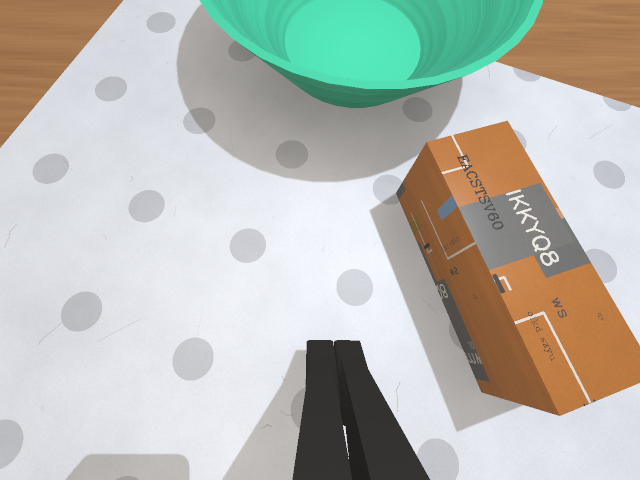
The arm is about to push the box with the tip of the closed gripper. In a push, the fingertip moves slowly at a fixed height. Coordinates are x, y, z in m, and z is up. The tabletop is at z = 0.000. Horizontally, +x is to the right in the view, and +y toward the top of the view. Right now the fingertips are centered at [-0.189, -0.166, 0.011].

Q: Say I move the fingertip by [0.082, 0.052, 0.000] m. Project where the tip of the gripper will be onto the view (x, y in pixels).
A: [518, 223]

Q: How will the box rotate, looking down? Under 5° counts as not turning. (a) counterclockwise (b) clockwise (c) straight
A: b
